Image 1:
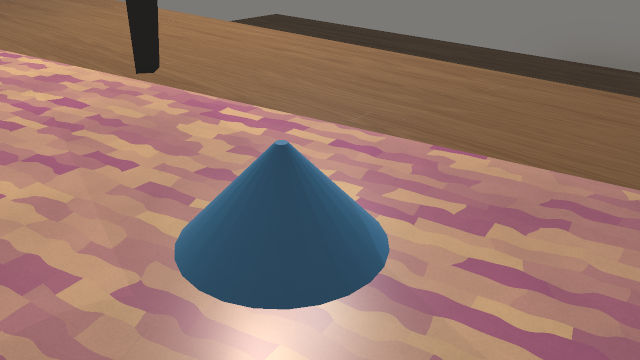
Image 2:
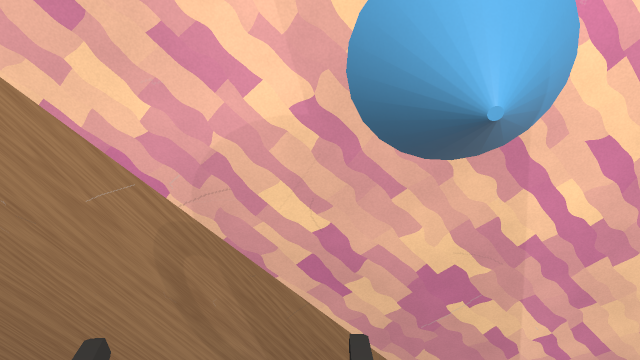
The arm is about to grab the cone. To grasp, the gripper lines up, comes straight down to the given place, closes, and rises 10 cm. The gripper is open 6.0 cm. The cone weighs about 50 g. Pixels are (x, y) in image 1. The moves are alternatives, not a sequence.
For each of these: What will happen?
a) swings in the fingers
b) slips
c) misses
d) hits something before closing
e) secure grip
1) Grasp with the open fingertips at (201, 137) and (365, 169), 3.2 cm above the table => b
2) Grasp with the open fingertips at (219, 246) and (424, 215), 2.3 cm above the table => c
